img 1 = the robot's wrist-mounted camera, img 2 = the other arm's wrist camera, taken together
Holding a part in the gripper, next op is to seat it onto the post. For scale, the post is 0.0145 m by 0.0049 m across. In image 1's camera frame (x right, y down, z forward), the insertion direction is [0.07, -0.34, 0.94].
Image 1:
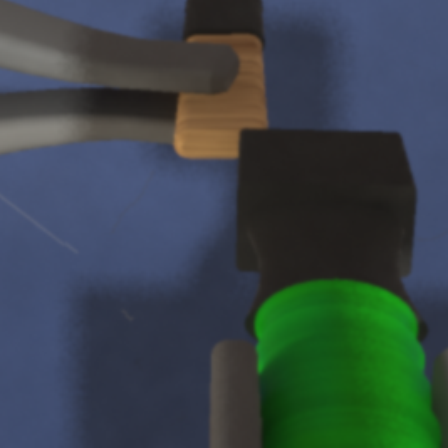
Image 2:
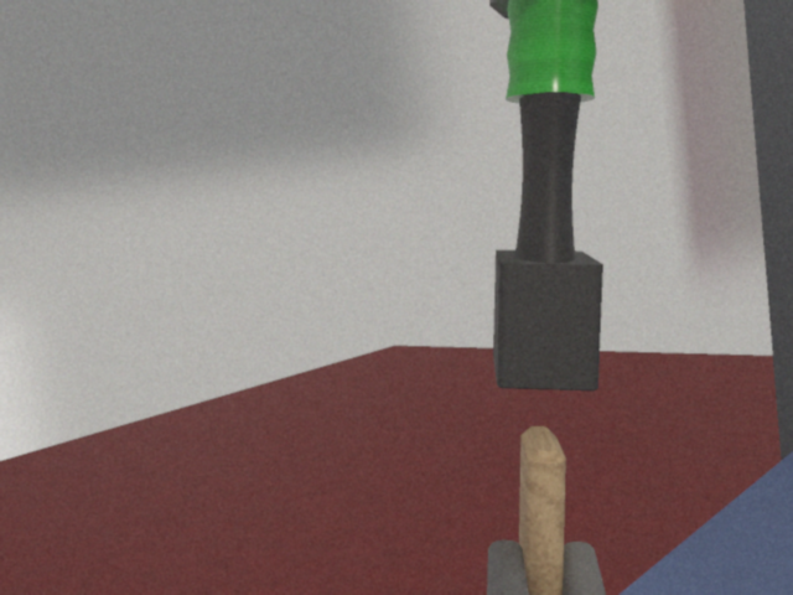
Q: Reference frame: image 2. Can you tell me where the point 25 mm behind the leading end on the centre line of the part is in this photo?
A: [546, 202]
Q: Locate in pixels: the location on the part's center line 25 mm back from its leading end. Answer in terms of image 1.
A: [328, 260]
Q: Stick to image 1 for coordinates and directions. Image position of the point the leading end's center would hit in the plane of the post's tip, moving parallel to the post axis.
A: [315, 153]
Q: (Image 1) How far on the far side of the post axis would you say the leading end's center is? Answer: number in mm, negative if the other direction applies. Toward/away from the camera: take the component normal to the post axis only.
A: +2
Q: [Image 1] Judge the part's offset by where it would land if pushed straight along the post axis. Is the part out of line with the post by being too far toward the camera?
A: No
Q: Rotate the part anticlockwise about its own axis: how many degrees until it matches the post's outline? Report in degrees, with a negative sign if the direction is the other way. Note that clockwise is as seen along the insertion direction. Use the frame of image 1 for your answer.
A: +1.4
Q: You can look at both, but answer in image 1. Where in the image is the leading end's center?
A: [318, 171]
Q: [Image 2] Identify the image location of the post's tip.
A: [542, 438]
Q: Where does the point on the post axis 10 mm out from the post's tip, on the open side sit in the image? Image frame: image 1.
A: [220, 176]
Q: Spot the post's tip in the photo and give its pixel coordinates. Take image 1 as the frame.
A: [221, 147]
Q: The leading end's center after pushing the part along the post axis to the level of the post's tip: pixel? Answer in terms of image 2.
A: [540, 411]
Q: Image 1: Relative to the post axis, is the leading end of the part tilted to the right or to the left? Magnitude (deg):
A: 1.2 deg right
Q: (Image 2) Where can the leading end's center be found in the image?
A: [541, 371]
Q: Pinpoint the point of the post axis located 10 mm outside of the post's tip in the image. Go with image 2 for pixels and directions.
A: [543, 364]
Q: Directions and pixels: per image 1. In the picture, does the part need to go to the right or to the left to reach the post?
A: It needs to go to the left.
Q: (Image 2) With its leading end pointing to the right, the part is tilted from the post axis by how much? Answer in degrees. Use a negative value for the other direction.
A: -0.7
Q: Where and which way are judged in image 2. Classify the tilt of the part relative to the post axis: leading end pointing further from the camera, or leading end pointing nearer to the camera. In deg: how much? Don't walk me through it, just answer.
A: 1.1 deg further
